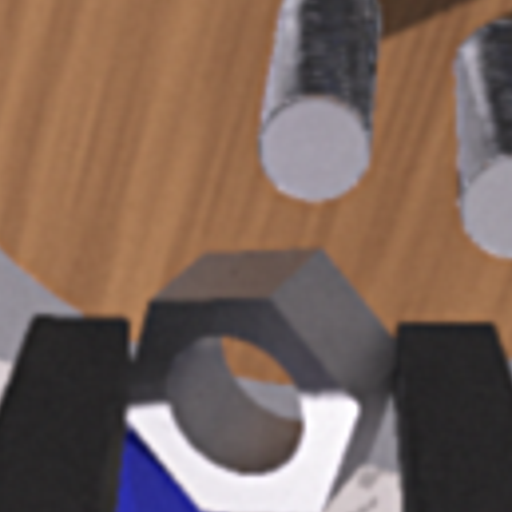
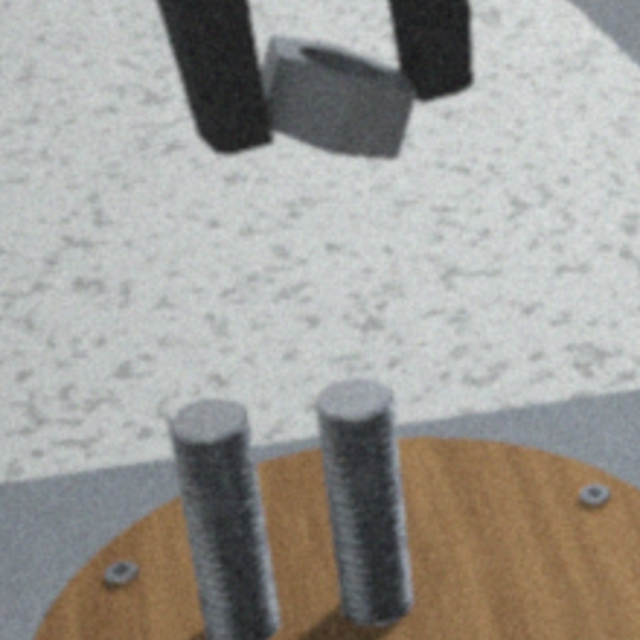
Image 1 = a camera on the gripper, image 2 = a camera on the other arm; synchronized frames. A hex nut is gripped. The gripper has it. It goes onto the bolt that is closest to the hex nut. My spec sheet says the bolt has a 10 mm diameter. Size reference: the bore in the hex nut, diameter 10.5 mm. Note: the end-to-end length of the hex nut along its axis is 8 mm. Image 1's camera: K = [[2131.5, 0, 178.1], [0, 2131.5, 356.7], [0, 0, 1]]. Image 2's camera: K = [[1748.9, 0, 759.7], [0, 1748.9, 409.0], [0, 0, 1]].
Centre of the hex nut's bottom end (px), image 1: [288, 353]
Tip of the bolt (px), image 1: [314, 150]
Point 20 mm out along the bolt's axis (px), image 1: [301, 252]
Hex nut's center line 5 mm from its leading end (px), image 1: [257, 384]
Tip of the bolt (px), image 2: [353, 396]
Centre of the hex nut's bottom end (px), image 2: [324, 132]
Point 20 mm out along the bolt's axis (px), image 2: [338, 258]
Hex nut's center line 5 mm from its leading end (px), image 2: [335, 92]
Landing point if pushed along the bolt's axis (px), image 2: [354, 397]
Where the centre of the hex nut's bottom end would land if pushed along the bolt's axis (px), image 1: [314, 148]
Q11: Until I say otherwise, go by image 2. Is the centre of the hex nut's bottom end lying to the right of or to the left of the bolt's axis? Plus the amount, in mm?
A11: 0.0 mm
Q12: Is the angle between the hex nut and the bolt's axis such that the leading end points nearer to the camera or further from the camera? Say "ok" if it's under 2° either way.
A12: Nearer
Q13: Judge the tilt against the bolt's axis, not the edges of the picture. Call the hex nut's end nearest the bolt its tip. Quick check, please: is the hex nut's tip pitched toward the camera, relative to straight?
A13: Yes
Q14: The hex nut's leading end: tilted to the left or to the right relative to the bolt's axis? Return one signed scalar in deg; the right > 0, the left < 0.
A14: -20.6
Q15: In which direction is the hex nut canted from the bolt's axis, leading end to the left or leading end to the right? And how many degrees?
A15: Left, 20.6°
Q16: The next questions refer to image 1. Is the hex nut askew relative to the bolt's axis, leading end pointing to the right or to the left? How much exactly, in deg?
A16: Right, 21.9°
